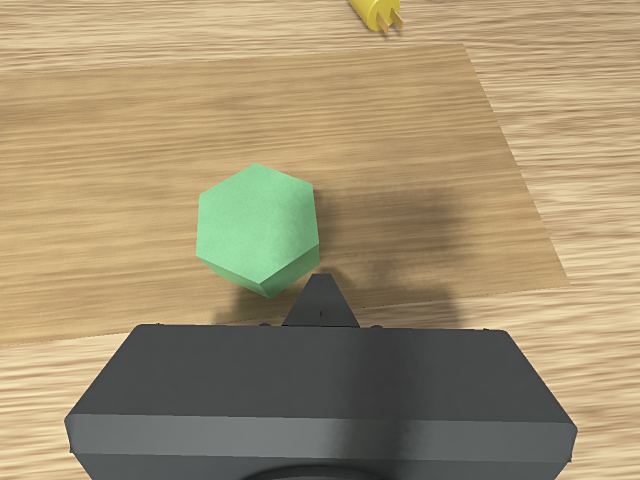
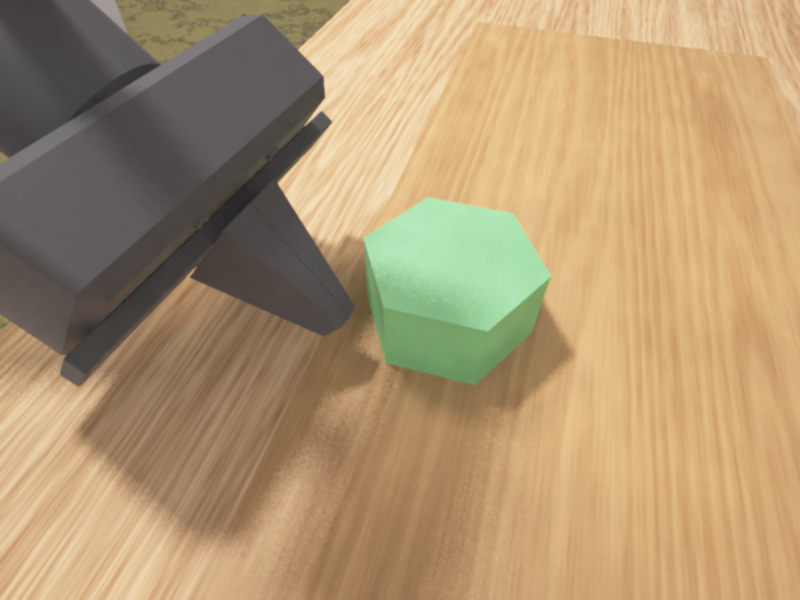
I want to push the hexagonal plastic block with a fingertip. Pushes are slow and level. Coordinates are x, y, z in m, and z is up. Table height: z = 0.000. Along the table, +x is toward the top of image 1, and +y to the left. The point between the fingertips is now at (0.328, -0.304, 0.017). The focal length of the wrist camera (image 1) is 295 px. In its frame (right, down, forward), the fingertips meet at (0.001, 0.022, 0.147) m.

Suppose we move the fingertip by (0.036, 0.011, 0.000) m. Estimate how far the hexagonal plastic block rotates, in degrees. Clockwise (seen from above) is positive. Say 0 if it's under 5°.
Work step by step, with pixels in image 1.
The push goes from (321, 284) to (300, 219).
In image 1, it goes mostly up.
The center of mass is at (262, 231).
The push's line passes right of the center of mass.
Pushing up, right of the center of mass, turns it counterclockwise.
Answer: -33
